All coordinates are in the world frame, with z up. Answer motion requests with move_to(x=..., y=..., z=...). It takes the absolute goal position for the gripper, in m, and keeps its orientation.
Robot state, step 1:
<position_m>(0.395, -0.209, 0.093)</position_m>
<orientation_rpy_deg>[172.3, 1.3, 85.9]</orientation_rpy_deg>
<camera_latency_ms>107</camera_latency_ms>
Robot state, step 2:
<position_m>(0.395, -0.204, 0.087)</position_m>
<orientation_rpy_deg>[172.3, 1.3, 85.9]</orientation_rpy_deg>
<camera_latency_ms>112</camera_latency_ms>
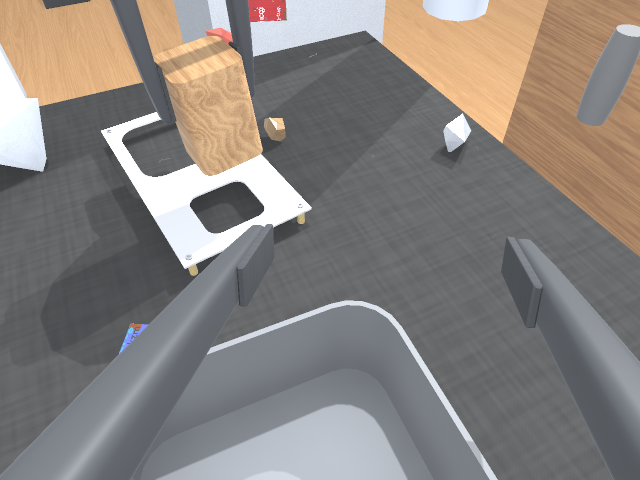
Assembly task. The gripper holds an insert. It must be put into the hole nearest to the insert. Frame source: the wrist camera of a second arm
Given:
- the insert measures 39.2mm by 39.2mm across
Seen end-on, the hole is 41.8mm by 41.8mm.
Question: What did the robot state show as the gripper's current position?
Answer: (0.395, -0.204, 0.087)

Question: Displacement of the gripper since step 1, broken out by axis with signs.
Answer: (0.000, 0.005, -0.006)

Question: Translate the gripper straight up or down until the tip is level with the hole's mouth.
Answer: move_to(x=0.395, y=-0.204, z=0.044)

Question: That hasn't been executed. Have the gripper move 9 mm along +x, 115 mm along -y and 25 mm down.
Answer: move_to(x=0.404, y=-0.319, z=0.062)

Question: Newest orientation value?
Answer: [172.3, 1.3, 85.9]
